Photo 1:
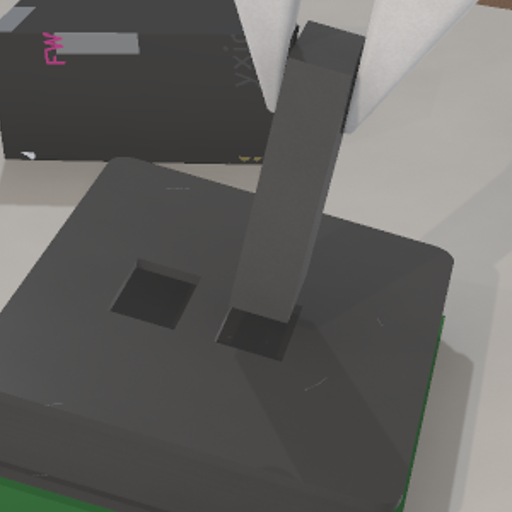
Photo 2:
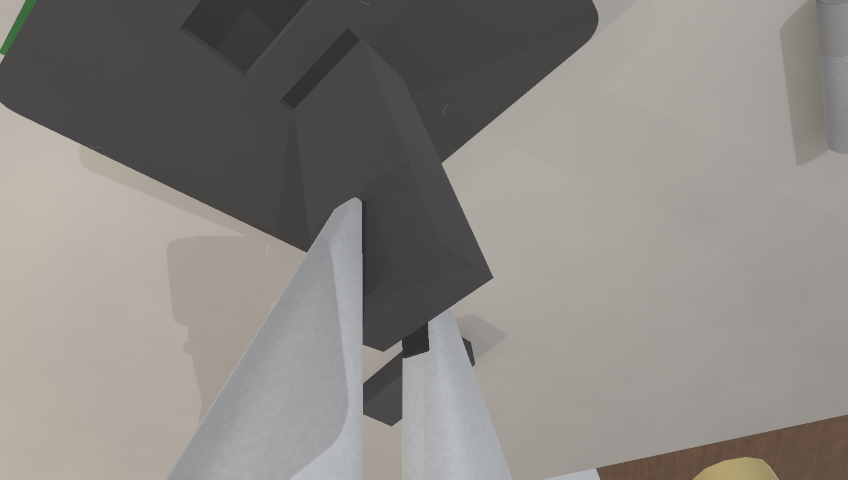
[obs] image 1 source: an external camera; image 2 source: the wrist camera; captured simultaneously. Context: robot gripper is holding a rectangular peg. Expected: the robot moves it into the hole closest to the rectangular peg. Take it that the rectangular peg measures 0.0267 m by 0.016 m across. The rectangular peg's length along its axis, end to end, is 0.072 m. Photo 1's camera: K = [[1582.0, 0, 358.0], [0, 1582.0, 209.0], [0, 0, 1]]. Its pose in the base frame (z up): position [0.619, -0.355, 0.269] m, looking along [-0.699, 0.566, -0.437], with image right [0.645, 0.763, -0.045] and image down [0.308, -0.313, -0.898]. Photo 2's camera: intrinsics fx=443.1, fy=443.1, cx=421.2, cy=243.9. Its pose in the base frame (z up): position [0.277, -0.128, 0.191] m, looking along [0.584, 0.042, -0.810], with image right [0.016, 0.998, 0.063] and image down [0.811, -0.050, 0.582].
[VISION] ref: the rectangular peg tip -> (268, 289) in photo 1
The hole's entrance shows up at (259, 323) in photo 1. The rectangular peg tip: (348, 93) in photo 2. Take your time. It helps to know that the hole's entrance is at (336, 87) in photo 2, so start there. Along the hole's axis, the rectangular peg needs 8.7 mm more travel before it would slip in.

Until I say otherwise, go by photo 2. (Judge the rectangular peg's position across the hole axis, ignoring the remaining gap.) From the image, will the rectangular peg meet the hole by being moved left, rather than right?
Yes
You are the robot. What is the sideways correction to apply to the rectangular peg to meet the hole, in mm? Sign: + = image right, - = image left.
-2.9 mm
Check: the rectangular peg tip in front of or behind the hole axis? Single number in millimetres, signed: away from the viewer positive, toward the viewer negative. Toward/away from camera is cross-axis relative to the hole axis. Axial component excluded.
-2.1
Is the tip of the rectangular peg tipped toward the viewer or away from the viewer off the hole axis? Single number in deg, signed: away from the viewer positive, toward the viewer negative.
0.0
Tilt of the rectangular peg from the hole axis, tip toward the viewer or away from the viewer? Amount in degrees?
0.0°
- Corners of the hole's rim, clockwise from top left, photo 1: (238, 287), (302, 306), (281, 361), (213, 341)
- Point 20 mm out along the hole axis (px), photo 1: (275, 260)
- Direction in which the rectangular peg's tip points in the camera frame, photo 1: [-0.23, 0.85, 0.46]
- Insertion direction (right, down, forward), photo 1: [-0.23, 0.85, 0.46]
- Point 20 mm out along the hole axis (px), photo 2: (346, 124)
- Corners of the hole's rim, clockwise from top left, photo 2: (347, 27), (393, 72), (327, 137), (278, 101)
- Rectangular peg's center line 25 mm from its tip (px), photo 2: (363, 145)
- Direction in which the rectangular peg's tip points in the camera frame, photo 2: [-0.25, -0.72, 0.65]
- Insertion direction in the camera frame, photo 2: [-0.25, -0.72, 0.65]
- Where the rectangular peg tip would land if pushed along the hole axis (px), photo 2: (344, 78)
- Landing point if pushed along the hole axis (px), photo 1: (261, 316)
